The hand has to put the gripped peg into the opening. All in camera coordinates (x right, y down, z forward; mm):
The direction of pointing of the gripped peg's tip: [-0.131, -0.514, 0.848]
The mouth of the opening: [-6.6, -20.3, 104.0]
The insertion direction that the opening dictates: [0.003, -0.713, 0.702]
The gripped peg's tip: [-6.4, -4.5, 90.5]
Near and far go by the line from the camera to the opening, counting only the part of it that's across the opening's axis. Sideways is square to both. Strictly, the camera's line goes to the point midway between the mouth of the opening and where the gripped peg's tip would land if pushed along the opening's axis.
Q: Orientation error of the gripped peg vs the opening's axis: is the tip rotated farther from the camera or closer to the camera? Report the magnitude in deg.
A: 15° farther
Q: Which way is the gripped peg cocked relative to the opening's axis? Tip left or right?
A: Left
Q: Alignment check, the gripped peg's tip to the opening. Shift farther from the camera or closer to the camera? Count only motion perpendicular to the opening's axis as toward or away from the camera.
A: Closer
